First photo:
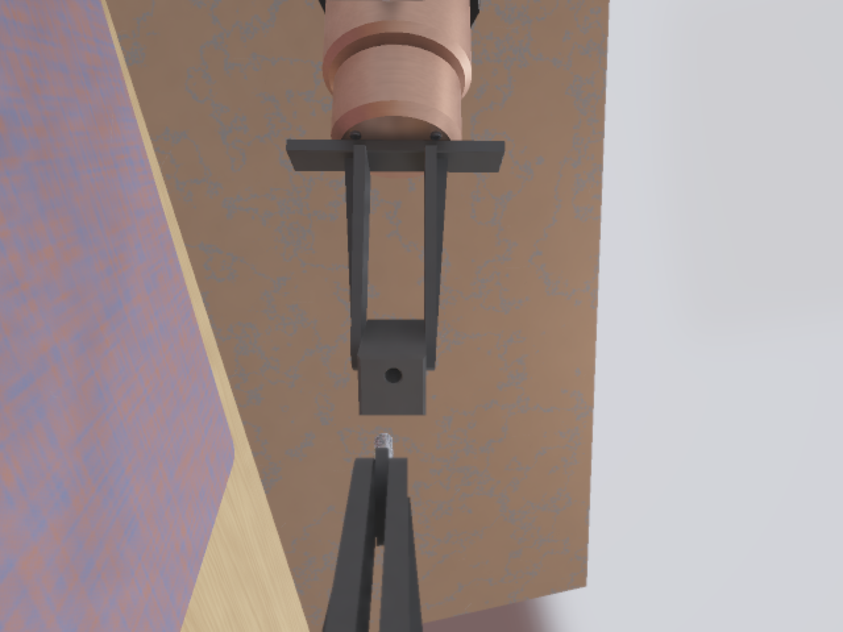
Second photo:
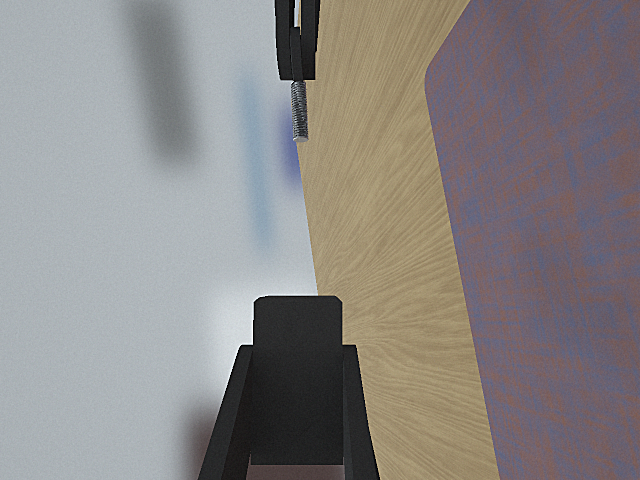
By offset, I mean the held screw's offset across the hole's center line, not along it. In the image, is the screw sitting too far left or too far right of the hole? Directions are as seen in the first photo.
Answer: Left
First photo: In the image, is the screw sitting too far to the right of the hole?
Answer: No
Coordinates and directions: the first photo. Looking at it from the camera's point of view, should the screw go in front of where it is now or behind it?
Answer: behind
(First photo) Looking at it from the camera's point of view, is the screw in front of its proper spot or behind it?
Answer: front
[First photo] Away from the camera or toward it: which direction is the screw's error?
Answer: Toward the camera.
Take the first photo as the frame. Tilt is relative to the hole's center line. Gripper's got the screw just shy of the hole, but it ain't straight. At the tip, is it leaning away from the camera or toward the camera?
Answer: Away
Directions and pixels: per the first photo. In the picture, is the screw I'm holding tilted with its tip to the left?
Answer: Yes
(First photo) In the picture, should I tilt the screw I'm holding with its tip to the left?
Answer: No
